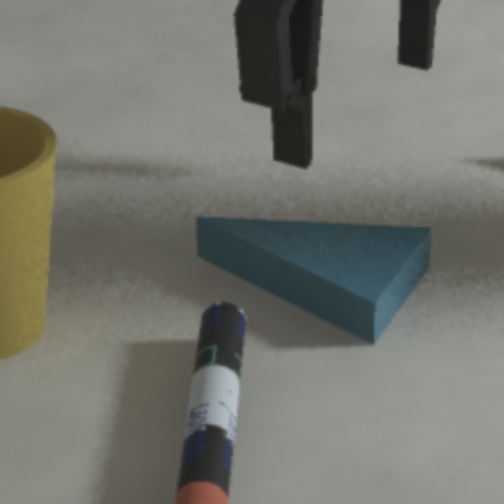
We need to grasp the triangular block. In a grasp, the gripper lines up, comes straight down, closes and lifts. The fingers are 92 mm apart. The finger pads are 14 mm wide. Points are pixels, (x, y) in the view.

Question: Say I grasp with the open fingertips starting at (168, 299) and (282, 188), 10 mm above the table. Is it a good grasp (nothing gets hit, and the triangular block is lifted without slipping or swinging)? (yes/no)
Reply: yes
